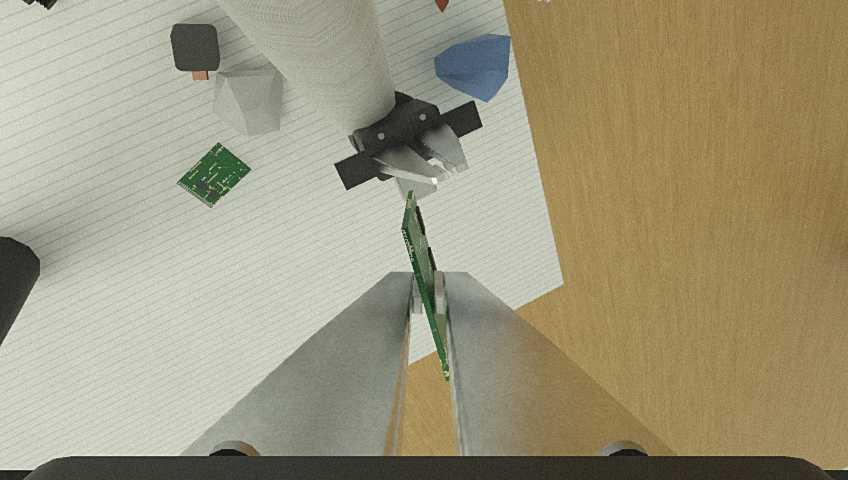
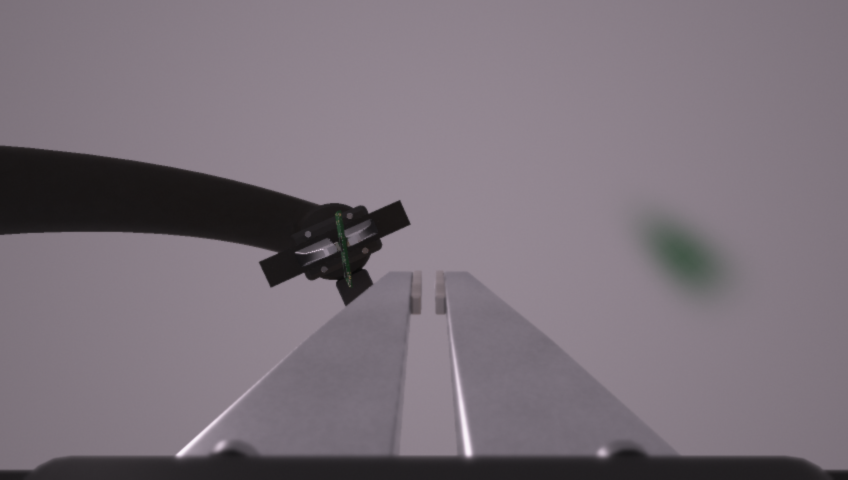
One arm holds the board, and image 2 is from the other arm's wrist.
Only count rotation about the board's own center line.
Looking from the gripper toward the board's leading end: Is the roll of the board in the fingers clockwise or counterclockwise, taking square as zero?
Counterclockwise
